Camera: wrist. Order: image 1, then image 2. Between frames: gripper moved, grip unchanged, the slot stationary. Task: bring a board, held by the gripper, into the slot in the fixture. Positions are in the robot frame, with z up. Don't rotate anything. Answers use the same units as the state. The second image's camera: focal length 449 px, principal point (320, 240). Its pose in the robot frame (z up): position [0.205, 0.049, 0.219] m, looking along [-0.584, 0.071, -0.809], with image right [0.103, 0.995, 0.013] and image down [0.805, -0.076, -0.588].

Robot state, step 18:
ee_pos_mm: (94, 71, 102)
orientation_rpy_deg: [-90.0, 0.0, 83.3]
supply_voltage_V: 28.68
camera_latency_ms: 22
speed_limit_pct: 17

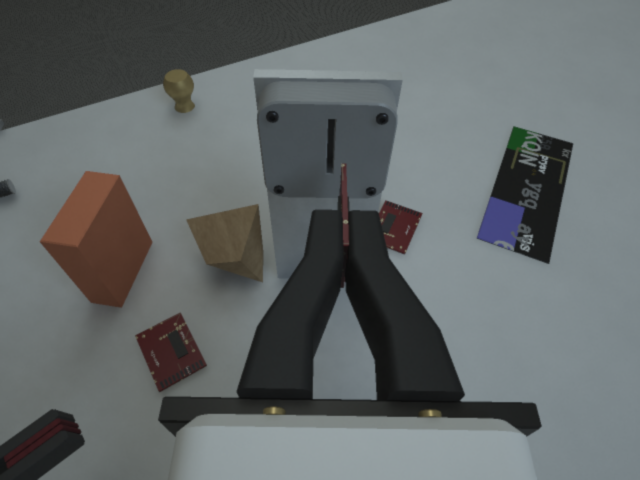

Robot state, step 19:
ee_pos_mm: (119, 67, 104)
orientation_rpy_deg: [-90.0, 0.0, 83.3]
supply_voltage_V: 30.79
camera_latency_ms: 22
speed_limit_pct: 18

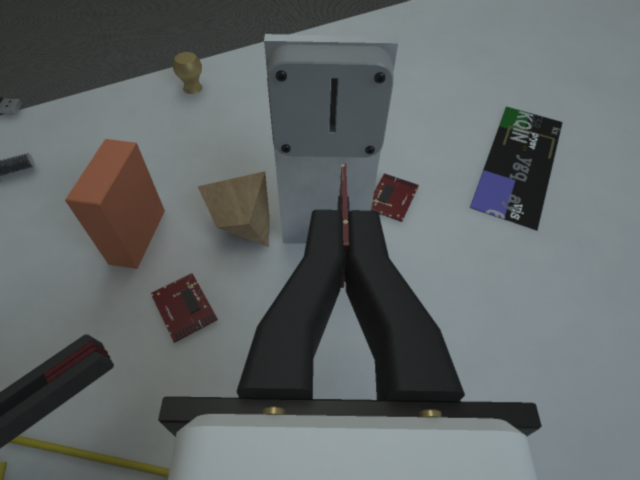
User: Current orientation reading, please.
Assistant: [-90.0, 0.0, 83.3]
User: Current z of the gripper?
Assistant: 104
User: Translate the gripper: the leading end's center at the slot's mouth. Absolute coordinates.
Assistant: (82, 68, 111)
